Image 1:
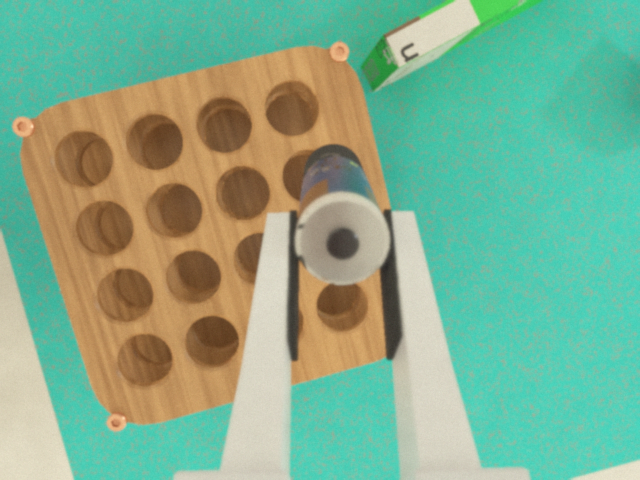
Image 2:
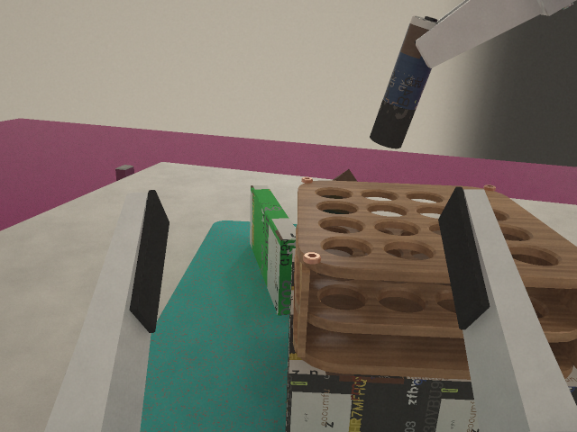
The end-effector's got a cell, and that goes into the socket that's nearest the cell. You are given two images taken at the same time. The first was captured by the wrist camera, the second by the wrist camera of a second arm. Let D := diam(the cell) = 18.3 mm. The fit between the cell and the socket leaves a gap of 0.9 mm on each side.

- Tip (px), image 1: (333, 172)
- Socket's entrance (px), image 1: (309, 176)
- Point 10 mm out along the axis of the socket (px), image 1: (311, 175)
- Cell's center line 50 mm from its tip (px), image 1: (339, 219)
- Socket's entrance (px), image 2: (379, 194)
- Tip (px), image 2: (385, 142)
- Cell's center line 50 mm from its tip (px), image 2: (419, 51)
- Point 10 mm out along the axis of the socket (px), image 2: (381, 177)
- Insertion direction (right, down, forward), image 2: [-0.04, 0.94, 0.34]
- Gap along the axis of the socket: 29.1 mm
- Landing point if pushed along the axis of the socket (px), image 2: (379, 192)
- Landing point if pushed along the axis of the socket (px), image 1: (323, 175)
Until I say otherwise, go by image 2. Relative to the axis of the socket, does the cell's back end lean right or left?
Right
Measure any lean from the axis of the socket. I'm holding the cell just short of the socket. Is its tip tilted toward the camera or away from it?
Away from the camera.
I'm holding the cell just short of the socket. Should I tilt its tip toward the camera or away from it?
Toward the camera.
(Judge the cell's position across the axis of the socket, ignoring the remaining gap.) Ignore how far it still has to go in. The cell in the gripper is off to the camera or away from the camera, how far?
Away from the camera, 5.2 mm.
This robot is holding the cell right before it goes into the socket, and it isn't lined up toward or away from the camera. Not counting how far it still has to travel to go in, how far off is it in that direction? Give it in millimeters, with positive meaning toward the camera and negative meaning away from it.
-5.2 mm
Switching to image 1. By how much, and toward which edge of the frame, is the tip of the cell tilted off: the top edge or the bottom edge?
14° toward the top edge
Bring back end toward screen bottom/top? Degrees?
Toward screen top, 14°
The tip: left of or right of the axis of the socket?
Right
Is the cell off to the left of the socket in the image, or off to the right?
It's off to the right.
